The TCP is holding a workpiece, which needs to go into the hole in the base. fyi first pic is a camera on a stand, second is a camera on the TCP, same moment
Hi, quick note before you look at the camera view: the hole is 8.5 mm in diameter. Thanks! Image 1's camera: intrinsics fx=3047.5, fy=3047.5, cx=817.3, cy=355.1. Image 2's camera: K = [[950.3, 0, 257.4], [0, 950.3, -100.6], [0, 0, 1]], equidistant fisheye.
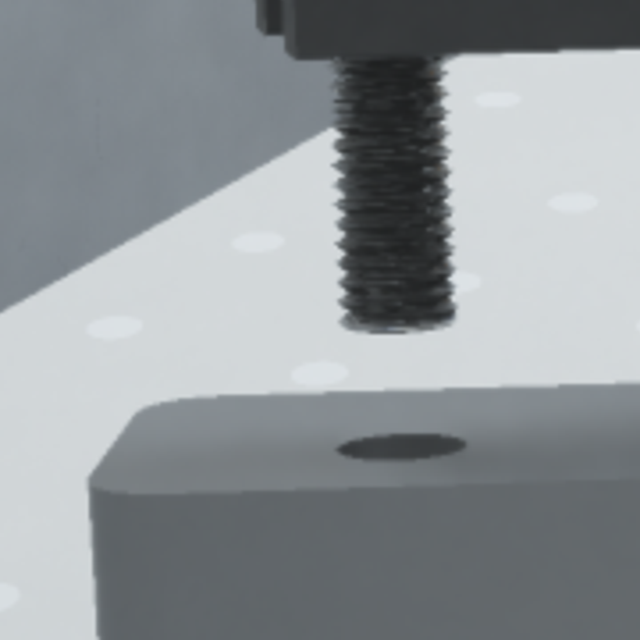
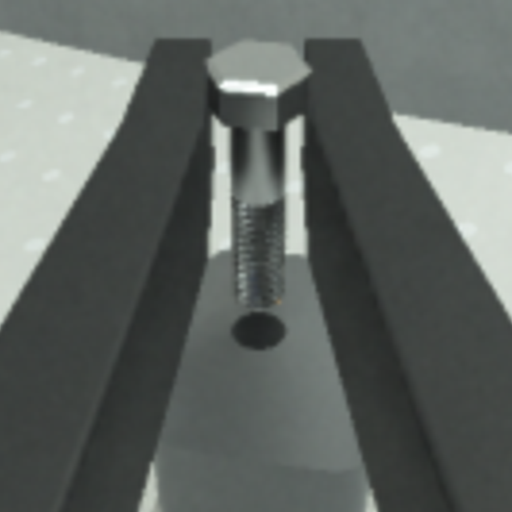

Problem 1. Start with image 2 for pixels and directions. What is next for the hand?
It's lined up and straight, so push it straight in.
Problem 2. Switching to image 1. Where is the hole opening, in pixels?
(402, 446)
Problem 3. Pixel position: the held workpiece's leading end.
(398, 324)
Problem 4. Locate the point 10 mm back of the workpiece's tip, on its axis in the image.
(392, 172)
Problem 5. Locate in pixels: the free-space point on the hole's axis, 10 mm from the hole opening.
(395, 297)
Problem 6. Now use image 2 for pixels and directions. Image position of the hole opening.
(258, 330)
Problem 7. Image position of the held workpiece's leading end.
(258, 293)
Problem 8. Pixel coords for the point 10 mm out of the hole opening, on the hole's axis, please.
(258, 284)
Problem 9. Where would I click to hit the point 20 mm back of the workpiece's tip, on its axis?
(258, 189)
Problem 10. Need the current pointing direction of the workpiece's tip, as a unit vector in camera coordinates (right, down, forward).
[0.00, 0.94, 0.33]
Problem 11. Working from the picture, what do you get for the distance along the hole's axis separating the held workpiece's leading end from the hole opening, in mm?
8.2
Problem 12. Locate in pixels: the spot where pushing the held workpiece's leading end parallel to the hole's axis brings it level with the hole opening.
(258, 331)
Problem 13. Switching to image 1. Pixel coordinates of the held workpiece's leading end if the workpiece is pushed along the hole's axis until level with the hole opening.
(404, 446)
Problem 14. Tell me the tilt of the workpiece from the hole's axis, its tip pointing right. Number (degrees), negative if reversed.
0
